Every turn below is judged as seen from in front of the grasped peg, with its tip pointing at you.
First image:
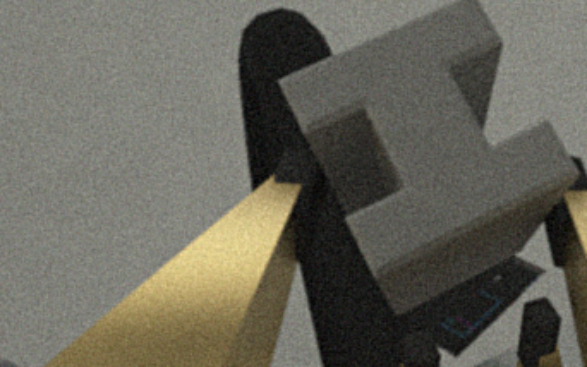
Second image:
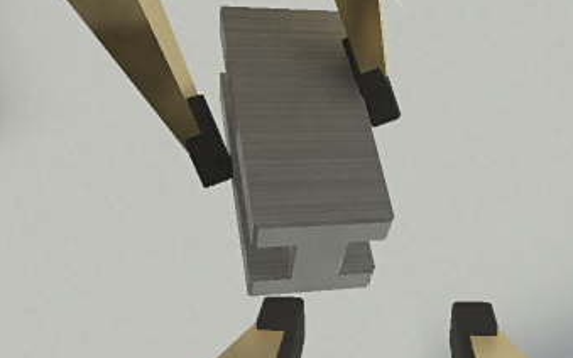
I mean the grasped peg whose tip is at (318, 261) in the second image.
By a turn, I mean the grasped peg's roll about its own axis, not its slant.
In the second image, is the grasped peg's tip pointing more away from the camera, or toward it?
Toward

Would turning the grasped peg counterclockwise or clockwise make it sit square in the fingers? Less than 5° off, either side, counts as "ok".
Counterclockwise
